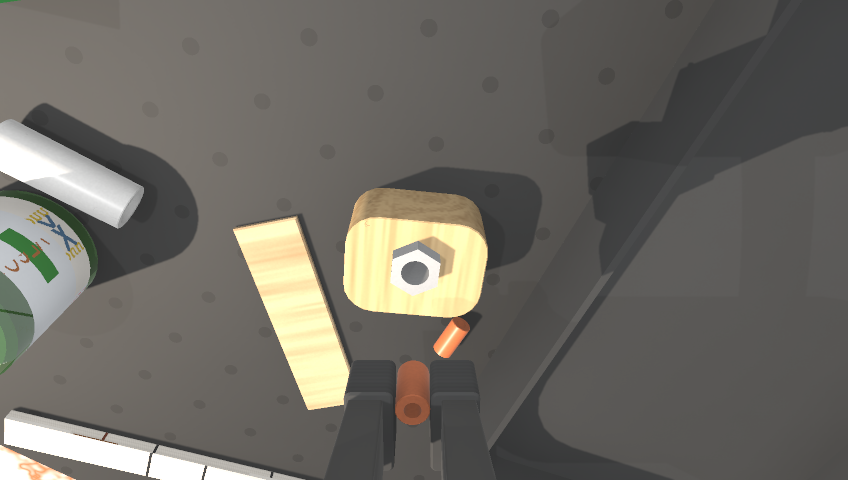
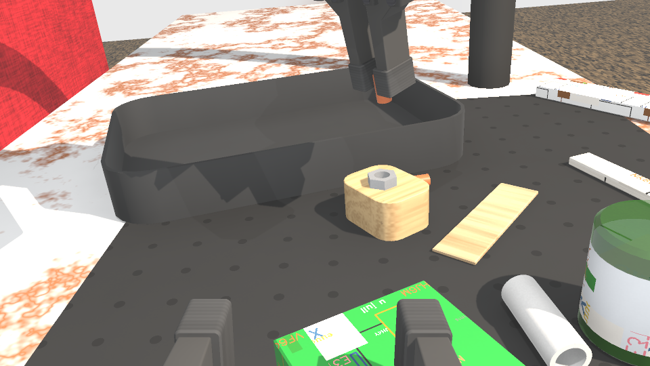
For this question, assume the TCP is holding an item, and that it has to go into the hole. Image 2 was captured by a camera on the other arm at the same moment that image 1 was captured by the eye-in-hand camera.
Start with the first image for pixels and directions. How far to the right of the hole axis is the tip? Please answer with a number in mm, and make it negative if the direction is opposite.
0

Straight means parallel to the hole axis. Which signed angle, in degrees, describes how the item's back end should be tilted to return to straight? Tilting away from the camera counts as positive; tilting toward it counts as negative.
+11°

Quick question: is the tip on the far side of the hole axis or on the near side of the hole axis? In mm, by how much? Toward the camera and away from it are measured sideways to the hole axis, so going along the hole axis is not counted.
far side, 3 mm

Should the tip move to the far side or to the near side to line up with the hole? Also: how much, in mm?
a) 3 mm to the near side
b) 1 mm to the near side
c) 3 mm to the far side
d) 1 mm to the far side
a
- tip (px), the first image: (413, 374)
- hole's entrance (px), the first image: (415, 273)
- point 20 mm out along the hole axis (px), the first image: (414, 311)
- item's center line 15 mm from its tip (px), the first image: (412, 410)
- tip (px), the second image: (384, 100)
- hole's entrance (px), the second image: (382, 174)
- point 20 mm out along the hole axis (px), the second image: (381, 141)
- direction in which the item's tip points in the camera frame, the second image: [0.22, 0.82, 0.53]
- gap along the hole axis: 42 mm
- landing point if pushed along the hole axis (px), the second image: (386, 172)
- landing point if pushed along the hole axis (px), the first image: (415, 282)

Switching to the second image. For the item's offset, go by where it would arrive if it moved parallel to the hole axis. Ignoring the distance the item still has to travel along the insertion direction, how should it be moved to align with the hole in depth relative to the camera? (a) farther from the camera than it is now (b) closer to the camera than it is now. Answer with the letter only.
b
